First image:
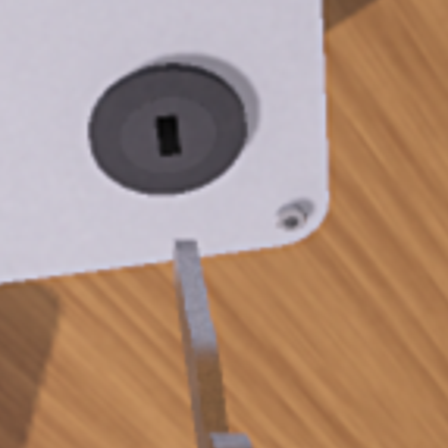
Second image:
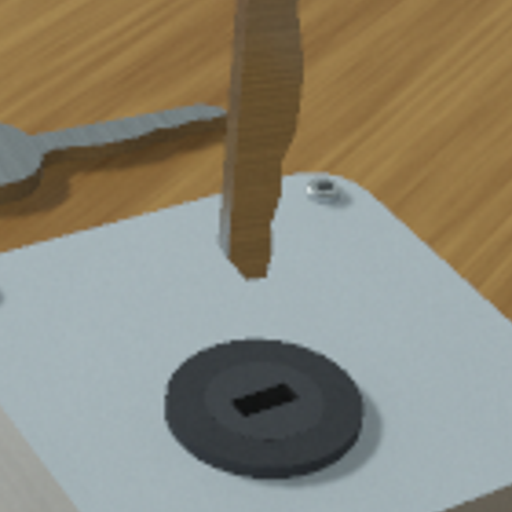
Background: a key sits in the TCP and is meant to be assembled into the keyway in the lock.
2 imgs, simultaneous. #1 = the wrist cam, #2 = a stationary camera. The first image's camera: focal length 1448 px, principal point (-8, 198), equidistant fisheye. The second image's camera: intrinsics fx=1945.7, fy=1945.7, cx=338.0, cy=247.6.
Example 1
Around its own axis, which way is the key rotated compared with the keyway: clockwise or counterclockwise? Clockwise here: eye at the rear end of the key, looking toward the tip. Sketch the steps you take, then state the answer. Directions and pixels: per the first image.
Across its tip, its midline runs from (173, 245) to (195, 245)
Matched to the keyway, that would run from (173, 246) to (195, 243)
So it's rolled about 10° clockwise
Final answer: Clockwise
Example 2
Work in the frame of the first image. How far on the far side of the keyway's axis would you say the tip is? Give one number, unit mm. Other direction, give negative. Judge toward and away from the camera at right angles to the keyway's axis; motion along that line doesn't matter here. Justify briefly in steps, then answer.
The first image: tip at (184, 245), keyway at (168, 135)
The second image: tip at (251, 271), keyway at (264, 400)
Let g be the gap along the axis, d the offset away from the first image's camera, and s the offset to the right in the first image
s ≈ -0.1 mm
In the first image it looks 13.5 mm out along the axis: 0.63 g + 0.78 d = 13.5
In the second image it looks 12.5 mm out along the axis: 0.77 g - 0.38 d - 0.51 s = 12.5
Solving: g = 17.7 mm, d = 3.0 mm
Final answer: 3.0
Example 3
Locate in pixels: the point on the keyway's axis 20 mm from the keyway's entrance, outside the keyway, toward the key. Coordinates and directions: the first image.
(184, 240)
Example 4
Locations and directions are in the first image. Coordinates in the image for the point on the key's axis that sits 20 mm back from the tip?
(203, 366)
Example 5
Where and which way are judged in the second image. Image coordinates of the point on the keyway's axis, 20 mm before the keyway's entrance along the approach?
(280, 244)
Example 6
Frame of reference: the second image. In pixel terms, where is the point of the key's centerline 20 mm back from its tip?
(267, 98)
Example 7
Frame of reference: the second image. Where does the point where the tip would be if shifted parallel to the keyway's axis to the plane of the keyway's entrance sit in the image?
(239, 408)
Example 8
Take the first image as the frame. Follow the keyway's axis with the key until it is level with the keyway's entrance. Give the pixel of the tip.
(170, 153)
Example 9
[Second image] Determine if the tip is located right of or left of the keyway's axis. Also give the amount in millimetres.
Left, 2.5 mm
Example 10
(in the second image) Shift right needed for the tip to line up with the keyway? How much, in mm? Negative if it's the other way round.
2.5
